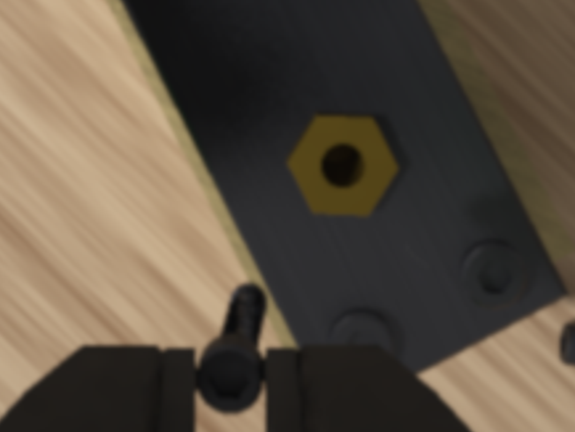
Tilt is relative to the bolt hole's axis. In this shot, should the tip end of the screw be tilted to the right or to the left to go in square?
It should be tilted to the left.
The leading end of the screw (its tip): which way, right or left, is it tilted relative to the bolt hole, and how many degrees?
Right, 6°
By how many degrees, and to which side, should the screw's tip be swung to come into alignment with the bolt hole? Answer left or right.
6 degrees, left
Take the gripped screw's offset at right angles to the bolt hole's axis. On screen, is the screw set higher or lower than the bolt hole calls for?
lower
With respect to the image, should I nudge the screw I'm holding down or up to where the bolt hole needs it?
up
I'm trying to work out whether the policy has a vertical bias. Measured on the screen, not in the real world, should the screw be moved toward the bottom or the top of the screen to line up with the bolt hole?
Top
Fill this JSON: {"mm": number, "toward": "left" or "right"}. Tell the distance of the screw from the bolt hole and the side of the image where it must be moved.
{"mm": 9.1, "toward": "right"}
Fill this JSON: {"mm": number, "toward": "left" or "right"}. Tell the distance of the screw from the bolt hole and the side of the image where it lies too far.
{"mm": 9.1, "toward": "left"}
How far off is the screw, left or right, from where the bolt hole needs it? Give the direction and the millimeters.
9.1 mm left
